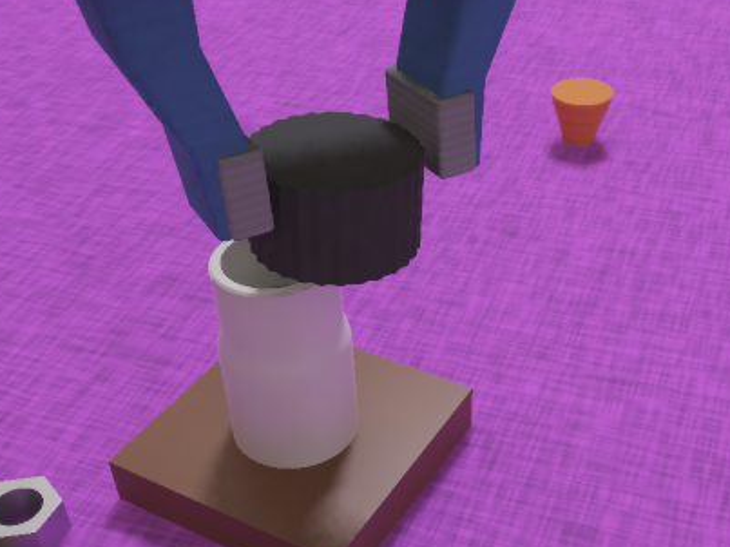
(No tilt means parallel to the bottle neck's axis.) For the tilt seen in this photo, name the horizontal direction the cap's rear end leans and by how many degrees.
Right, 4°
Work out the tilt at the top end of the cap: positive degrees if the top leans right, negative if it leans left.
+4°
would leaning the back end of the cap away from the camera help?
no
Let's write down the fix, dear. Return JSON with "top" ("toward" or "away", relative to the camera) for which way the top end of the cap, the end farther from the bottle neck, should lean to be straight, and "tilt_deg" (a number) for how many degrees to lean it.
{"top": "toward", "tilt_deg": 2}
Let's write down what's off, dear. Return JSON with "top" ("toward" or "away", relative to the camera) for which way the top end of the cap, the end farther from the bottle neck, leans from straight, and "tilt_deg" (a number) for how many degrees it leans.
{"top": "away", "tilt_deg": 2}
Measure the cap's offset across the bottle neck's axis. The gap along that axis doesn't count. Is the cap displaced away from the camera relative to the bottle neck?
No
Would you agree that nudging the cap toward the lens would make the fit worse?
Yes
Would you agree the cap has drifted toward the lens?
Yes
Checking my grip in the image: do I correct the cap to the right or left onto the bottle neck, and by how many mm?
Left, 14.0 mm
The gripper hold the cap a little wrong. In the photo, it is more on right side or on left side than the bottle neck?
Right side
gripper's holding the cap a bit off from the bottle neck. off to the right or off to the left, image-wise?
to the right
